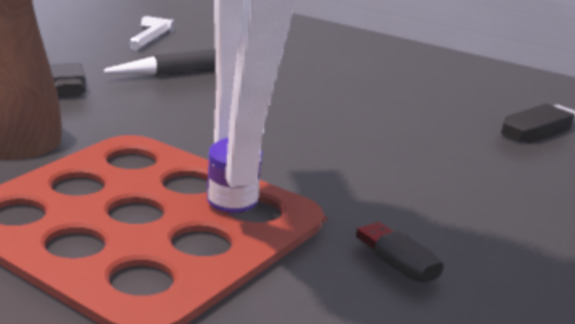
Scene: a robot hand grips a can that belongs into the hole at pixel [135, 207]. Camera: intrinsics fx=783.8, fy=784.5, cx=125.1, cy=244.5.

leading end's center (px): x=231, y=202
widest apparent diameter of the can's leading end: 42 px
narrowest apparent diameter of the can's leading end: 22 px
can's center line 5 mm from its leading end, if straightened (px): x=232, y=191
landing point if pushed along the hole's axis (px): x=231, y=205
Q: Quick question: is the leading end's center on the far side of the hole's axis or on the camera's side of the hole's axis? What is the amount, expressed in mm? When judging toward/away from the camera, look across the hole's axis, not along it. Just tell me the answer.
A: 5.5 mm to the far side
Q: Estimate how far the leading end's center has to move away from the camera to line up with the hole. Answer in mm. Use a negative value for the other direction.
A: -5.5
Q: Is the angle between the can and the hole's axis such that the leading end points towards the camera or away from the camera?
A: away
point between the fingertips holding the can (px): x=234, y=162
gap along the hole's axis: 1.8 mm
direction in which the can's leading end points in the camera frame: [0.02, 0.82, 0.58]
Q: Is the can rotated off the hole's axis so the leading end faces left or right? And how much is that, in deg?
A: 0.6° right
